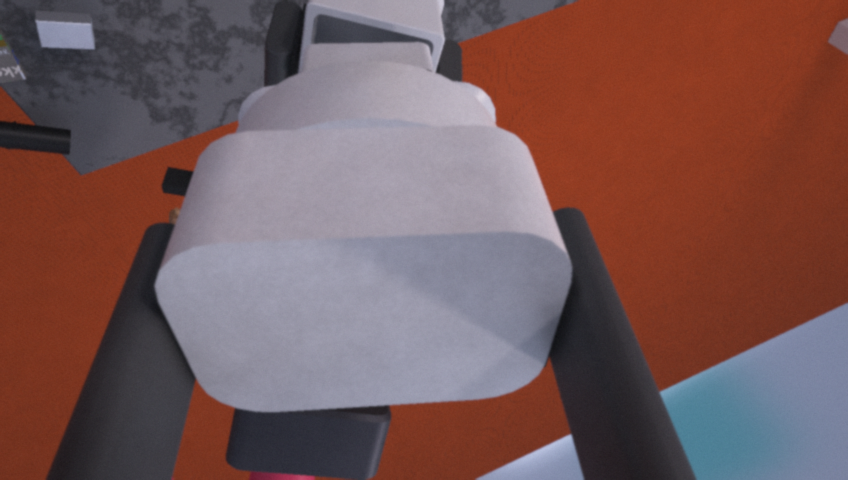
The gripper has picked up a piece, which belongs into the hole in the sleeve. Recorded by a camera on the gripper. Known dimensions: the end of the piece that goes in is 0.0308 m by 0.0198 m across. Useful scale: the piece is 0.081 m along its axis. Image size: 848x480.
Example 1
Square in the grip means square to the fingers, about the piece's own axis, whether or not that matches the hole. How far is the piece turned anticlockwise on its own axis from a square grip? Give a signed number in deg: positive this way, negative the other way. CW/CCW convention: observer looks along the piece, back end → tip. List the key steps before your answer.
Across its tip, its midline runs from (311, 79) to (425, 76)
Square in the fingers, that would run from (311, 79) to (425, 76)
So it's rolled about 0°
Final answer: 0

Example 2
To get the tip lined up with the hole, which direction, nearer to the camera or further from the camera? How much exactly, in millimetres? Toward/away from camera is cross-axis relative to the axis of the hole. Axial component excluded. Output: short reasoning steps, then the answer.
Tip at (368, 78), hole at (368, 63)
Gap along the axis ≈ 7.6 mm
Pushed straight in, it lands at (369, 64)
Its miss has a component of 0.7 px further from the camera
Scale that way ≈ 3.51 px/mm
Offset = 0.7 / 3.51 = 0.2 mm
Final answer: 0.2 mm nearer

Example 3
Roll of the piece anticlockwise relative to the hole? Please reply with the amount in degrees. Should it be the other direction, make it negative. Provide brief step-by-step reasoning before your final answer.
Across its tip, its midline runs from (311, 79) to (425, 76)
Matched to the hole, that would run from (311, 66) to (423, 89)
So it's rolled about 14° anticlockwise
Final answer: 14

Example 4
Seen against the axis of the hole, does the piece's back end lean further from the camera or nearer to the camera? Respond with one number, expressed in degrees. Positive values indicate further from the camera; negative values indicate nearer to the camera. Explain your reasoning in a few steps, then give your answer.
If it were straight, the piece would be seen about 27° from end-on
It's seen about 28° from end-on
Its back end leans 28 - 27 = 1° further from the camera, so its tip points nearer to the camera
Final answer: 1

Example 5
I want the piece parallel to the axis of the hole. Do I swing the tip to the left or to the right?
Right

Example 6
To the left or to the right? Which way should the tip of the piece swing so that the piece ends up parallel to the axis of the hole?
Right

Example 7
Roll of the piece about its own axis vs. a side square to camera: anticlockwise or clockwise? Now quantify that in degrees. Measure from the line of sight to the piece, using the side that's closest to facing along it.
2° anticlockwise

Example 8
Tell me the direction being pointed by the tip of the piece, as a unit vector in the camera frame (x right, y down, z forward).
[-0.08, -0.70, 0.71]

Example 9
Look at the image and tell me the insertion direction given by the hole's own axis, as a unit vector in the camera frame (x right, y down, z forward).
[-0.04, -0.69, 0.73]

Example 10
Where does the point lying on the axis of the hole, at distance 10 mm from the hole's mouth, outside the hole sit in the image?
(367, 81)

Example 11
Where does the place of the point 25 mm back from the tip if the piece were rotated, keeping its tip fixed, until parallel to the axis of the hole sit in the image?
(364, 130)

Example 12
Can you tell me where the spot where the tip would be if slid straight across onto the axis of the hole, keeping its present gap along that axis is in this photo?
(367, 77)
